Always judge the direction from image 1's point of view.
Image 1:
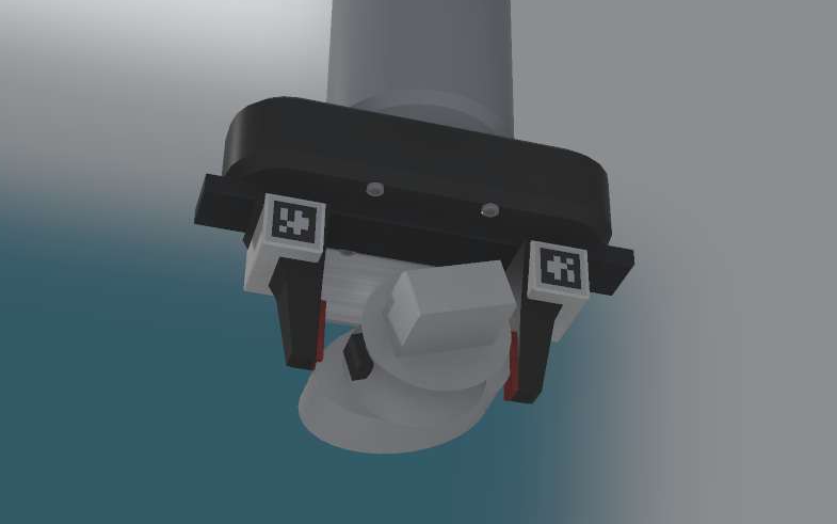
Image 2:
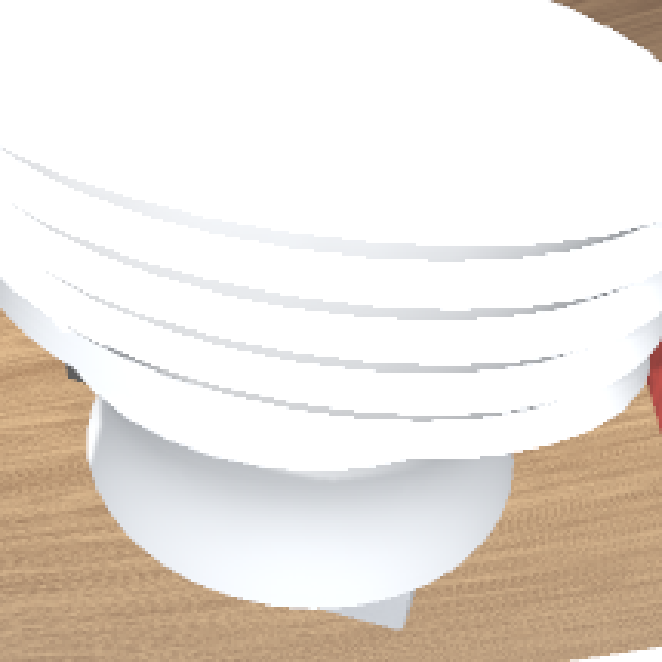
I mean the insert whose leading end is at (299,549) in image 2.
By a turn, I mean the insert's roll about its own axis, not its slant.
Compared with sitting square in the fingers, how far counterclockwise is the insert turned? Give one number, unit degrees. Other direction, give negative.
18
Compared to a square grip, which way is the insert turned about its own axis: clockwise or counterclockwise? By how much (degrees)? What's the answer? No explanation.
counterclockwise, 18°
